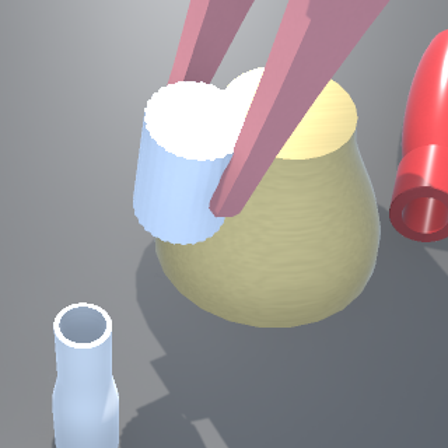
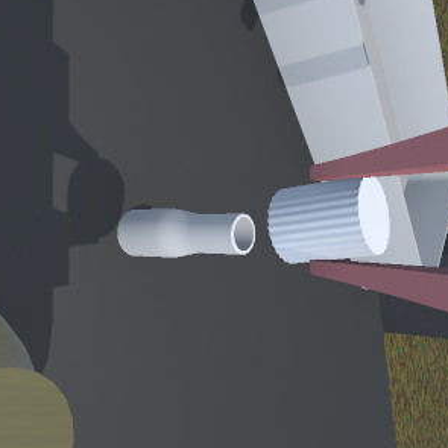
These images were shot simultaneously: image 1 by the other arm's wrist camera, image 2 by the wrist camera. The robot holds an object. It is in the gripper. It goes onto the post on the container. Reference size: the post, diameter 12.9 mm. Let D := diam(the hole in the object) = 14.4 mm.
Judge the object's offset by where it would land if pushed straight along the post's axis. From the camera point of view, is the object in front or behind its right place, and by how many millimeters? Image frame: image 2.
In front, 21.0 mm
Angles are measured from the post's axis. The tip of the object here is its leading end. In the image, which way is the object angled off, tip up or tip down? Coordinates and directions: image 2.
Tip down
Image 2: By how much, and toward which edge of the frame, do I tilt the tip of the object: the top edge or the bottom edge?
7° toward the top edge
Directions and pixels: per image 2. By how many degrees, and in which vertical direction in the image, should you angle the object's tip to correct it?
7° up
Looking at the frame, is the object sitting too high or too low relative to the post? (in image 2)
Too high
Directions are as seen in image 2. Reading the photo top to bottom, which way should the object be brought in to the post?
Toward the bottom
